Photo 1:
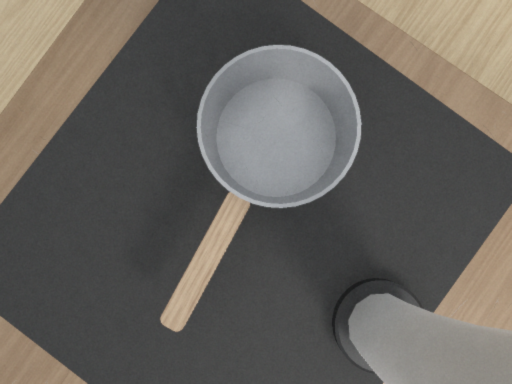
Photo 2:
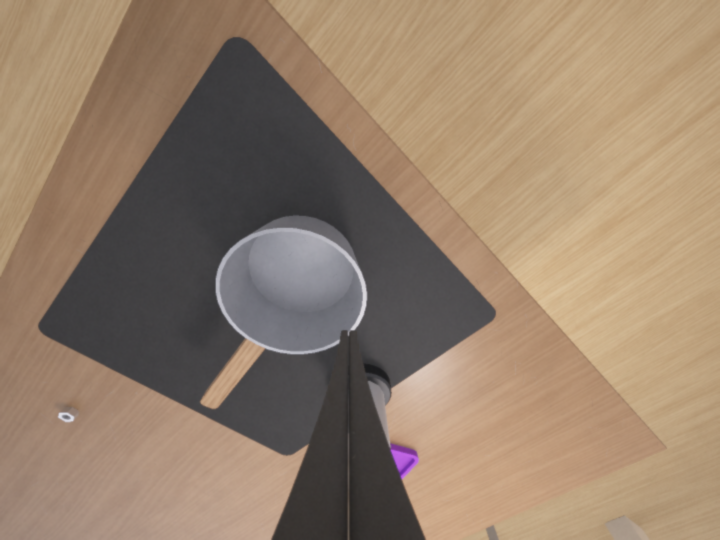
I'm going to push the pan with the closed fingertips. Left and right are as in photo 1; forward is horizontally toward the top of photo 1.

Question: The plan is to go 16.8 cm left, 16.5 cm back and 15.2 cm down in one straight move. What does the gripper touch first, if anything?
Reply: Nothing
